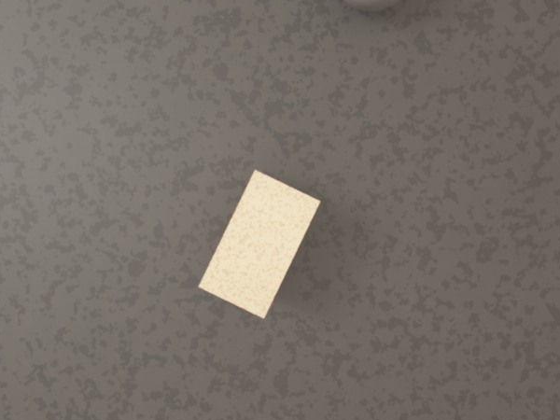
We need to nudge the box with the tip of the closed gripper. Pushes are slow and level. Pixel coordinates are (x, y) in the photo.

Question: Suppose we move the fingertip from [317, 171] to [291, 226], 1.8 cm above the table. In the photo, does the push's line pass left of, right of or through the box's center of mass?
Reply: Right of it

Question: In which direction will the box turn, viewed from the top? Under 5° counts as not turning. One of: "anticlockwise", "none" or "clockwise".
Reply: clockwise
